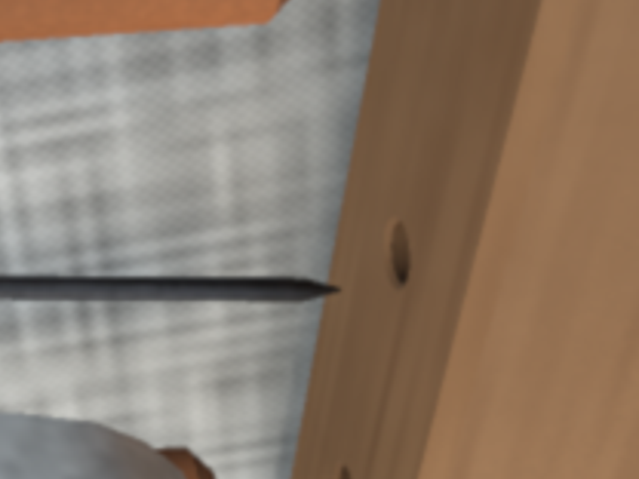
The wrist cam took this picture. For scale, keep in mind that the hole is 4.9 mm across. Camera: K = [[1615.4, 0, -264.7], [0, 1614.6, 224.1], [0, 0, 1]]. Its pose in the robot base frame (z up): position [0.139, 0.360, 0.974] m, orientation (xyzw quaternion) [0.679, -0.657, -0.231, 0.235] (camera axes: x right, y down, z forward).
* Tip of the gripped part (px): (340, 289)
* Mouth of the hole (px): (396, 253)
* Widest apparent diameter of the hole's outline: 63 px
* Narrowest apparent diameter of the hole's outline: 22 px
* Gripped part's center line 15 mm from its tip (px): (150, 288)
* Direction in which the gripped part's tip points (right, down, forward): [1.00, 0.01, 0.00]
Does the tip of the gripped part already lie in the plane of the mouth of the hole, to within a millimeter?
No
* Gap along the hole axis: 3.6 mm
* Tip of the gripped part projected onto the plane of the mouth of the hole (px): (387, 287)
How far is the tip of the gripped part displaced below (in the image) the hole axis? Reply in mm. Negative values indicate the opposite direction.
2.6
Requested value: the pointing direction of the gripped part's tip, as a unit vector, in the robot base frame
[0.03, -1.00, 0.00]
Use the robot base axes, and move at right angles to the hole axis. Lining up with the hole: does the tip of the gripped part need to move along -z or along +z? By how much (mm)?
0.3 mm +z
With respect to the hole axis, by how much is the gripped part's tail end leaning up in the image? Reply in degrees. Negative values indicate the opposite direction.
4
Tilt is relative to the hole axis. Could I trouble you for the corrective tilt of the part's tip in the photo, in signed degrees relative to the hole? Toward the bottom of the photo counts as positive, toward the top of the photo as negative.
-4°
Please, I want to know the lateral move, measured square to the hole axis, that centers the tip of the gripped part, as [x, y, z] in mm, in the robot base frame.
[3.7, 0.4, 0.3]
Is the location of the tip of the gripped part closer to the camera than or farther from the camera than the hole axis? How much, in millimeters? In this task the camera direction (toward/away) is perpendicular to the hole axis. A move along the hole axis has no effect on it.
2.7 mm farther
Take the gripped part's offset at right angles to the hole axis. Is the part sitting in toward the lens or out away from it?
out
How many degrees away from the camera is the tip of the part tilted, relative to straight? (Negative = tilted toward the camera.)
3°
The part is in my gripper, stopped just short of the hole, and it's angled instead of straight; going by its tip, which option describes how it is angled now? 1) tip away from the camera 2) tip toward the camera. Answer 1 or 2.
1
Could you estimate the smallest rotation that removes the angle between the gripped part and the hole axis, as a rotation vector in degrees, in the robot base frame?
[0, 0, 5]
